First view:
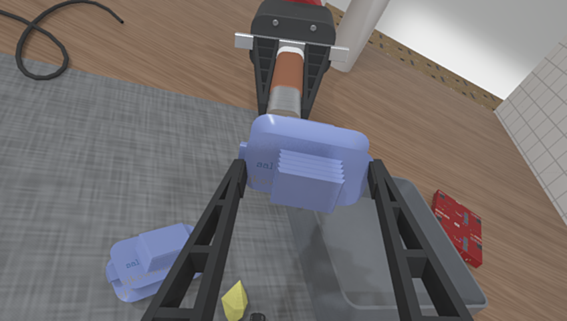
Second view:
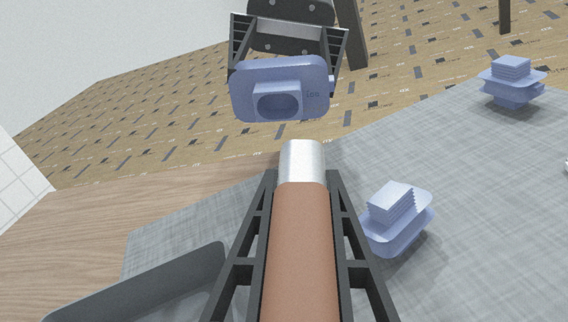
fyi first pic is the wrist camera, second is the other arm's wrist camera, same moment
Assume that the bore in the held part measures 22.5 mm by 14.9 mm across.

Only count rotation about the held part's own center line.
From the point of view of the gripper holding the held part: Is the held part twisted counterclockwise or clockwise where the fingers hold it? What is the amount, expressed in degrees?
clockwise, 13.1°
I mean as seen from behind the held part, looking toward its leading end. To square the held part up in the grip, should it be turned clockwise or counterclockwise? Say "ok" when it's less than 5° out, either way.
counterclockwise
